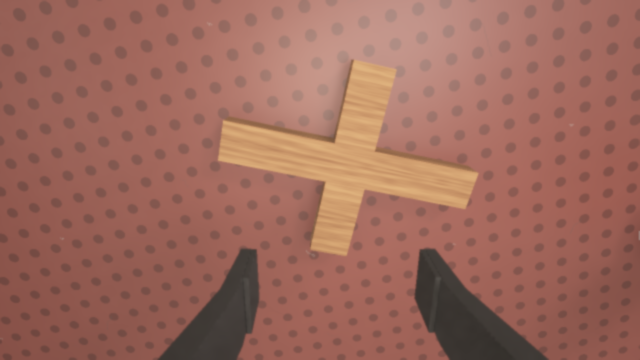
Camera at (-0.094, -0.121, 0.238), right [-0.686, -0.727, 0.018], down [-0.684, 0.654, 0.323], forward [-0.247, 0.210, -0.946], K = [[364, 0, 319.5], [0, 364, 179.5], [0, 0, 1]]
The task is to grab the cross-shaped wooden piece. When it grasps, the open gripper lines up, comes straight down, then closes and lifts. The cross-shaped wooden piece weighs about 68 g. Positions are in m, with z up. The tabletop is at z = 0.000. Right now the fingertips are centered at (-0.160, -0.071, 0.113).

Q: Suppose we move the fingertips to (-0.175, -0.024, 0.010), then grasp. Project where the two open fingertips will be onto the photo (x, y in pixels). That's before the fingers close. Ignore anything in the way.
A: (248, 243) and (338, 243)

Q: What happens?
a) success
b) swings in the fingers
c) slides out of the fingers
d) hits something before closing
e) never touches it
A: d
